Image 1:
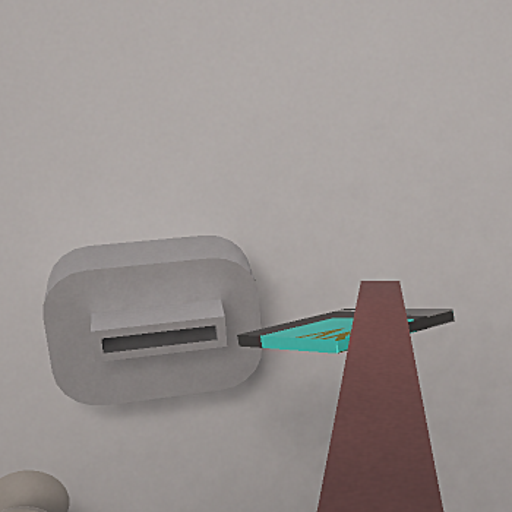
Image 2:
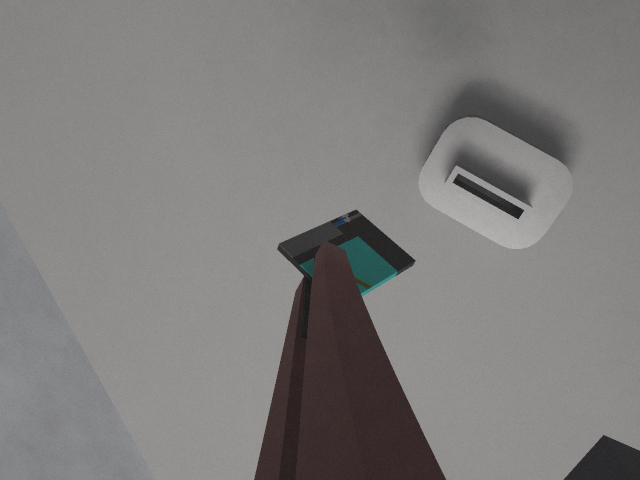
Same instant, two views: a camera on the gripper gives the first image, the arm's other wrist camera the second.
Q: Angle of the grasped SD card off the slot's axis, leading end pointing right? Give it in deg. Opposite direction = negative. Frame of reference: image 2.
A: 30
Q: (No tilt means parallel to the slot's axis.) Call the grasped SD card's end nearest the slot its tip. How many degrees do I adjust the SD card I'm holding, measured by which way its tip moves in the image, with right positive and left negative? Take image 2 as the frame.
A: -30°
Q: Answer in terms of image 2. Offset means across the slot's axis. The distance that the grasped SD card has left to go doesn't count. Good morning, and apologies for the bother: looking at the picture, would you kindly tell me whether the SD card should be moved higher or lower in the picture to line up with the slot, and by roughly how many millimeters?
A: Higher, by 5.4 mm
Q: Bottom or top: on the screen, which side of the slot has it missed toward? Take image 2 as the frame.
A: bottom
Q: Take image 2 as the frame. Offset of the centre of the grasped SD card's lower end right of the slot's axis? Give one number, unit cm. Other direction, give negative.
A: -3.06
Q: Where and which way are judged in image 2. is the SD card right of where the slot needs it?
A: no
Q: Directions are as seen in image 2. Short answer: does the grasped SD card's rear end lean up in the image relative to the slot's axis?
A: no
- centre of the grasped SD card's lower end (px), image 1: [294, 326]
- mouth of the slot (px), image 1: [160, 339]
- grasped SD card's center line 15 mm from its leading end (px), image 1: [338, 328]
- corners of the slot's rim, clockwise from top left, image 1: [101, 338], [216, 325], [217, 339], [103, 353]
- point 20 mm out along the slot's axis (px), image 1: [164, 381]
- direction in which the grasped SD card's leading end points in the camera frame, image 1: [-0.59, 0.03, 0.80]
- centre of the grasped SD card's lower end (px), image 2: [384, 236]
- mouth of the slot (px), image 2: [488, 196]
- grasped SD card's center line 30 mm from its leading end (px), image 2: [313, 273]
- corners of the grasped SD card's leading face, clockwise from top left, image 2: [356, 209], [416, 260], [413, 265], [354, 214]
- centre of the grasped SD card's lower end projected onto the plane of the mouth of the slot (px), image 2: [398, 207]
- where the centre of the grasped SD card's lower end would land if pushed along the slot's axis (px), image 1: [263, 251]
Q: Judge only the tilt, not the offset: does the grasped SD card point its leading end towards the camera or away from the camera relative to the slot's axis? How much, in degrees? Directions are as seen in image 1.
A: away, 18°
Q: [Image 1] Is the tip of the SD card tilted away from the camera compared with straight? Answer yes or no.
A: yes
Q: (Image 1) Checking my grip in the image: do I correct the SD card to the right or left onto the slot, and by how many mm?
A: Left, 26.9 mm
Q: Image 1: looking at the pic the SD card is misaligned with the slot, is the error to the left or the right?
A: to the right
